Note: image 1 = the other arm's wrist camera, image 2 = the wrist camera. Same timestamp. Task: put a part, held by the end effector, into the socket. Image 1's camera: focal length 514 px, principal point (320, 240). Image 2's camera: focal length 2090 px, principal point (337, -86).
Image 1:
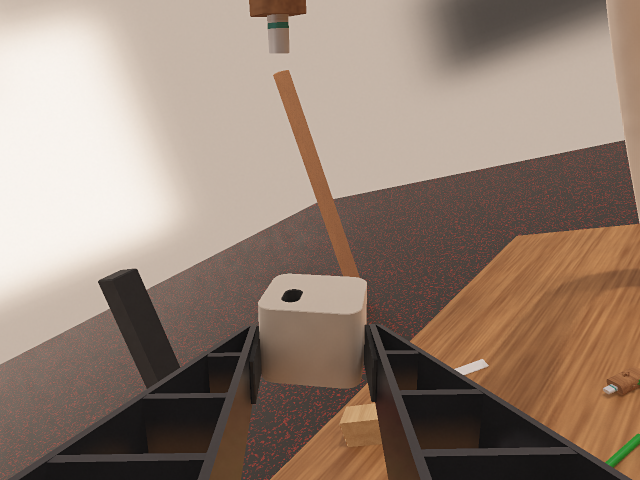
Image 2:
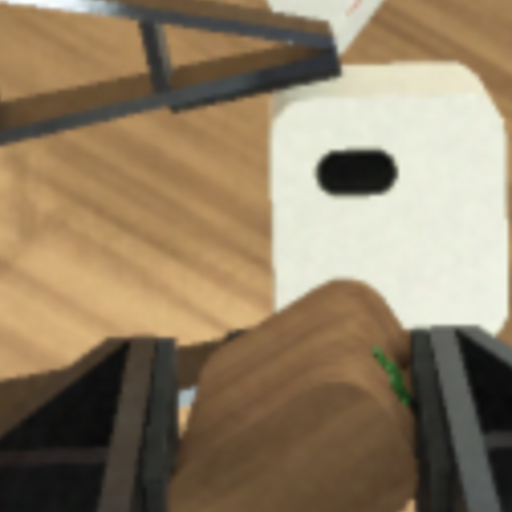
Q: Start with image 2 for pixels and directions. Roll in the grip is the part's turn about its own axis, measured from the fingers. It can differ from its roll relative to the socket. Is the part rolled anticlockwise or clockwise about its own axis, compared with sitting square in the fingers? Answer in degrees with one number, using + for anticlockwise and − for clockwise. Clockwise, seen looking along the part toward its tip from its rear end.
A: 31
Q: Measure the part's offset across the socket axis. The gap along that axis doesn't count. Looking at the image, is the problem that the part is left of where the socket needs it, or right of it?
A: It's left of it.
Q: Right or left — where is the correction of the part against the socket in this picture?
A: Right
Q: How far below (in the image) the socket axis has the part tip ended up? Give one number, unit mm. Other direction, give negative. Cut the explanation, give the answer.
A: 0.1
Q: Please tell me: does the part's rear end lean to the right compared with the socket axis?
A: No
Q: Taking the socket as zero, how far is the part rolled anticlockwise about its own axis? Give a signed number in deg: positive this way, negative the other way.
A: 31
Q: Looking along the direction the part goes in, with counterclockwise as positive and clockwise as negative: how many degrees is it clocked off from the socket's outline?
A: 31°
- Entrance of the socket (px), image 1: (292, 295)
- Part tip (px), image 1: (279, 53)
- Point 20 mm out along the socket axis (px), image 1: (290, 222)
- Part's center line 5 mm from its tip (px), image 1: (278, 28)
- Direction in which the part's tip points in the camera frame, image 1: [0.02, 0.93, 0.35]
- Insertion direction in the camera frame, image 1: [0.01, 0.95, 0.30]
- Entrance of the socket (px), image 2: (356, 172)
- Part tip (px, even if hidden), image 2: (310, 340)
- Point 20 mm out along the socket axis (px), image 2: (364, 216)
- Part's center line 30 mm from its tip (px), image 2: (291, 481)
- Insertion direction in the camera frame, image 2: [-0.03, -0.09, 1.00]
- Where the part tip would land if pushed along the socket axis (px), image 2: (300, 173)
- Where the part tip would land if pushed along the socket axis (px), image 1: (287, 304)
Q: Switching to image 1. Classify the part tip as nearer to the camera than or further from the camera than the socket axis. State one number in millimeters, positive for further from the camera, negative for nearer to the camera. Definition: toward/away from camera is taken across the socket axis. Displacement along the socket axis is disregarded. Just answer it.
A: -5.7
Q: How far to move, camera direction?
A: 5.7 mm away from the camera.
